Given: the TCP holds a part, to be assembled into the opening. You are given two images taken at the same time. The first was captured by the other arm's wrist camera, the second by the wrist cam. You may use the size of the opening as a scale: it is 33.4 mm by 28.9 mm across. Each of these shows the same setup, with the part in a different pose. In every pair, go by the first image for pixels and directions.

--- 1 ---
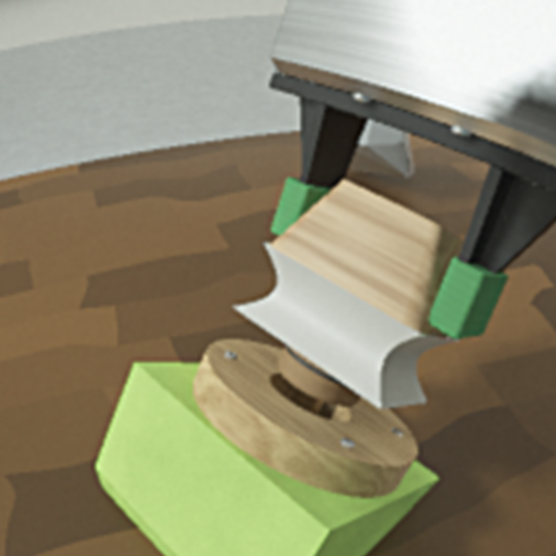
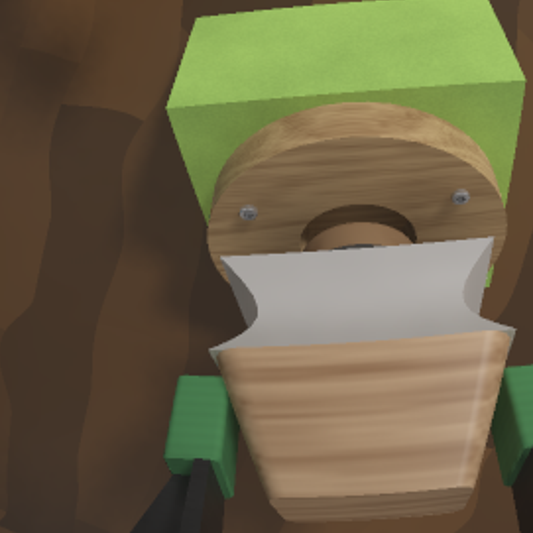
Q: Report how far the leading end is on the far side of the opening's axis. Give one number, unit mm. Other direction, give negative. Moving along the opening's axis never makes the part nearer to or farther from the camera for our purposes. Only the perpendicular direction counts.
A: -0.1
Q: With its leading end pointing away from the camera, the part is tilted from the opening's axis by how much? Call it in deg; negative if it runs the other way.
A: 0.0
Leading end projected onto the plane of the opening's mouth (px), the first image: [310, 396]
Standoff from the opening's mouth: 4.7 mm

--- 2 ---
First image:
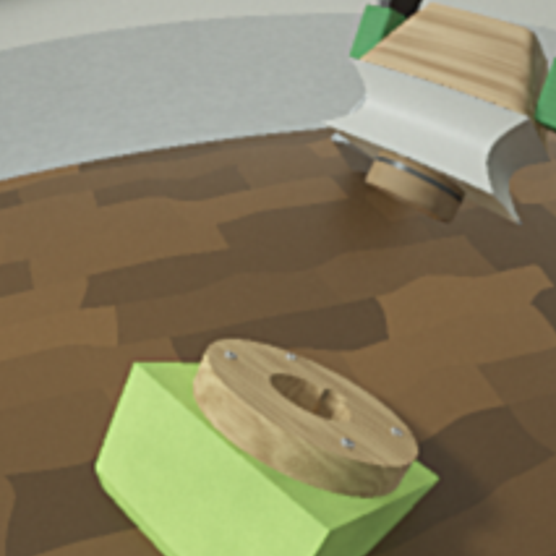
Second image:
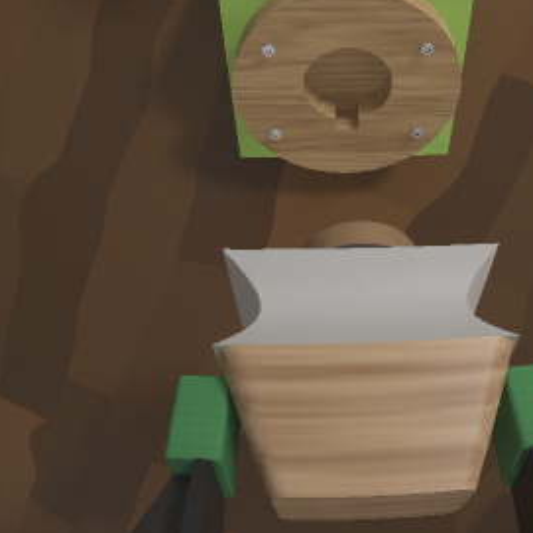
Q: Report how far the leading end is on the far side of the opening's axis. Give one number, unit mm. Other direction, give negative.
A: 0.0
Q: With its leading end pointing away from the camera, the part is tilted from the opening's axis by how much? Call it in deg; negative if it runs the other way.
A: 0.0
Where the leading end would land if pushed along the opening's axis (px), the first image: [310, 396]
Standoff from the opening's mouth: 67.4 mm

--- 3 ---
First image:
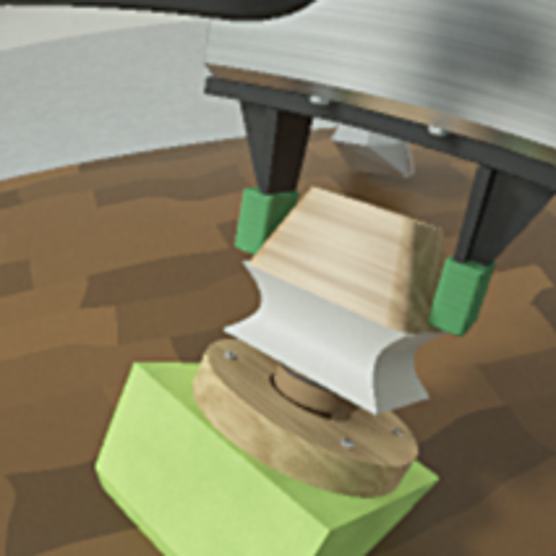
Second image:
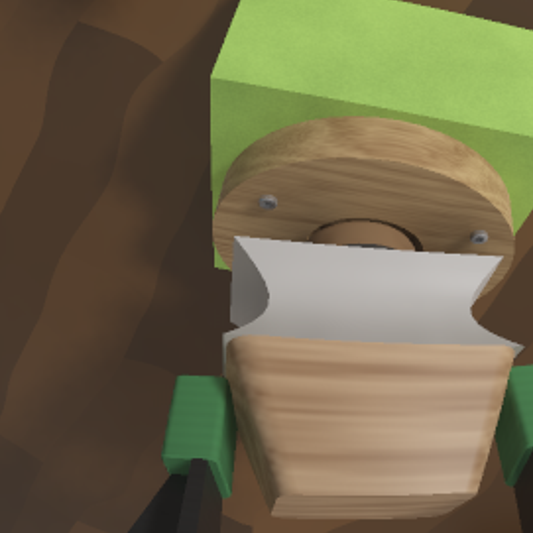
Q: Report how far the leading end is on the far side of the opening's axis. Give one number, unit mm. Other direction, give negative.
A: -1.7
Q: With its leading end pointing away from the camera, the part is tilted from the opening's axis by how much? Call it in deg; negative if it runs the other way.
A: 2.5
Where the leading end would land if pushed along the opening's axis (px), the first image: [313, 399]
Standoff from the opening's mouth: 2.3 mm

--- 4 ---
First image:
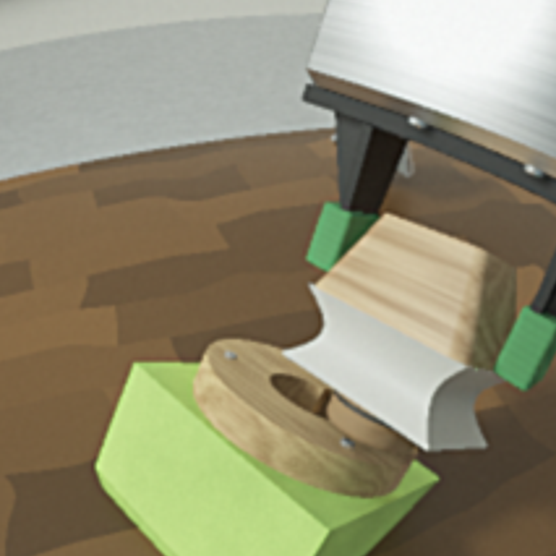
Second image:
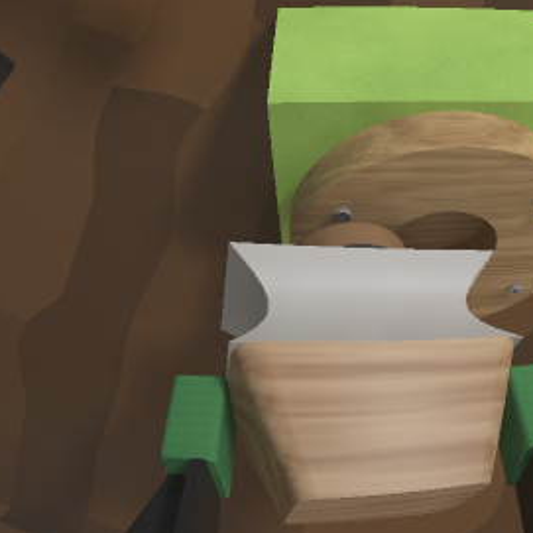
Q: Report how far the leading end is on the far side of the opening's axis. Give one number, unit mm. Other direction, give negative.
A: -10.7
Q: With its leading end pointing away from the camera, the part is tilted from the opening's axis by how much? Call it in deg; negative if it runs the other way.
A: -1.7
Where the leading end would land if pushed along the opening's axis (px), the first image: [365, 438]
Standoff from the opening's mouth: 3.0 mm

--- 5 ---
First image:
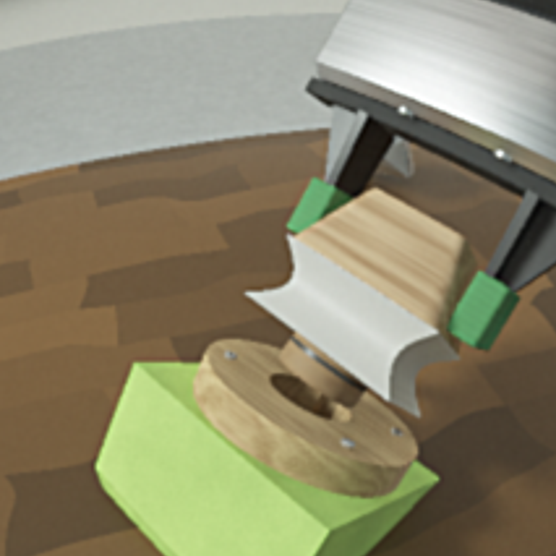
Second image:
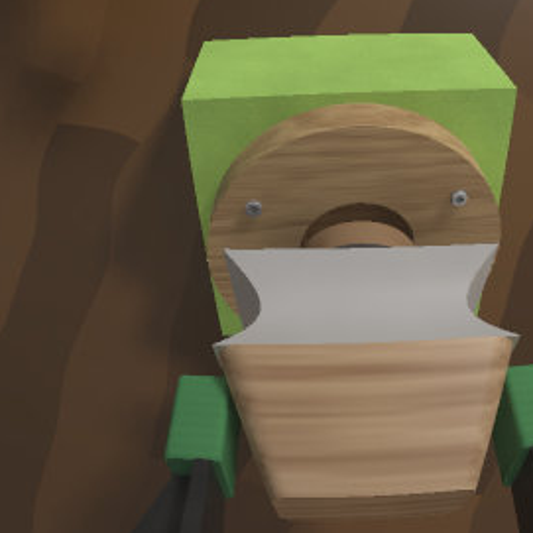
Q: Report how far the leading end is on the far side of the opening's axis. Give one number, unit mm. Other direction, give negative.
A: -2.2
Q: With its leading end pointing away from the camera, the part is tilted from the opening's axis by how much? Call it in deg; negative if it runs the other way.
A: -10.5
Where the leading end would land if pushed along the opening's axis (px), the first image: [307, 397]
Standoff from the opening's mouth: 5.3 mm

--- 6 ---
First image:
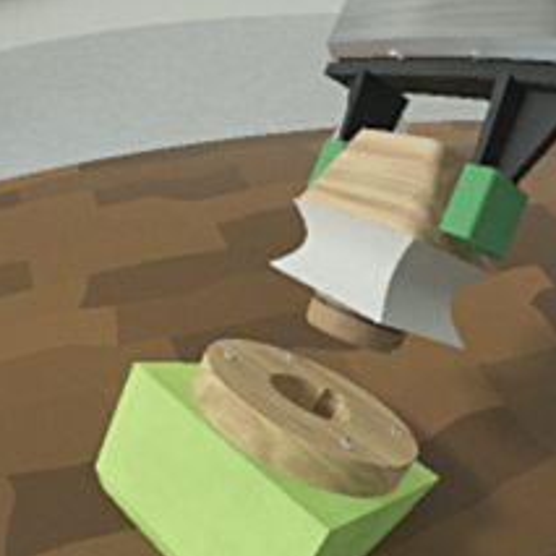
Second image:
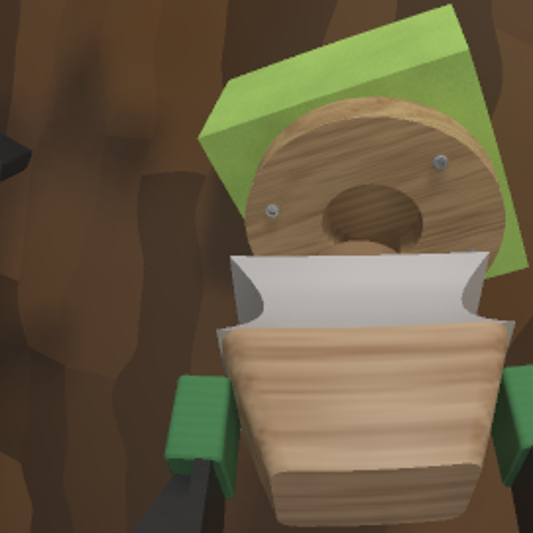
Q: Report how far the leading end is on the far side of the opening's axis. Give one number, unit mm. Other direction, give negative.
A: -3.0
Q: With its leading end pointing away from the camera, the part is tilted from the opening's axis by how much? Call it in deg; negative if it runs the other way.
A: -2.5
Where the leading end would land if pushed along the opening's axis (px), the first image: [314, 402]
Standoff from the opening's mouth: 24.0 mm
